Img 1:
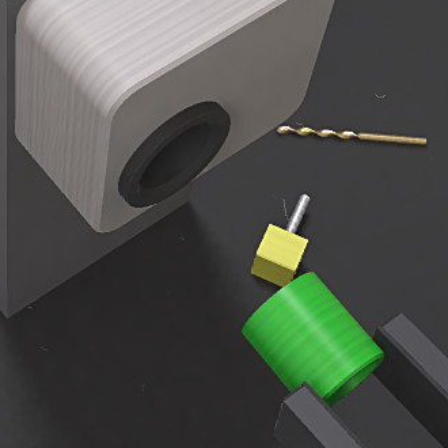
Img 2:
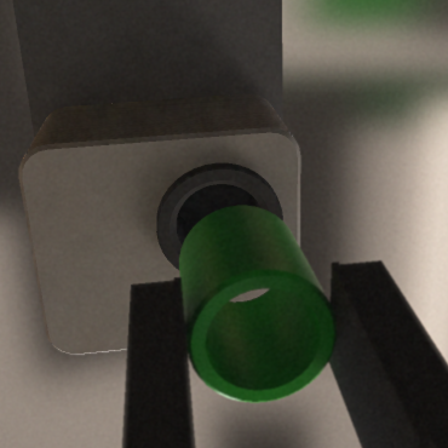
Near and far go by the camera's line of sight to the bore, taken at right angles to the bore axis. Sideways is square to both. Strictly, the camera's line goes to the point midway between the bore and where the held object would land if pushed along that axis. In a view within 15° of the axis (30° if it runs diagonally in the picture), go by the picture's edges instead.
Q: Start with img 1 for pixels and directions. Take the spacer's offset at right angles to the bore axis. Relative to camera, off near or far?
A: Far

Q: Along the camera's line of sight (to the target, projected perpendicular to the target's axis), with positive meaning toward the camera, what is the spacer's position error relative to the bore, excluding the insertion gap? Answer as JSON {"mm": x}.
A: {"mm": -13.9}

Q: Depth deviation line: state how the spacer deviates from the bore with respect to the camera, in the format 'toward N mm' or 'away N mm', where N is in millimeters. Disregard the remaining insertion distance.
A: away 13.9 mm

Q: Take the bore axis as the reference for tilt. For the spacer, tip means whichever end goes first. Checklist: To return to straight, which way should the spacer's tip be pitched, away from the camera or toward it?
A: The tip should be pitched 3° away from the camera.

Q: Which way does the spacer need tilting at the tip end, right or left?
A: Left

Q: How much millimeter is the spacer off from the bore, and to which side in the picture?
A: 6.3 mm to the left

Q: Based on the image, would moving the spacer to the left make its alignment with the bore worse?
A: Yes
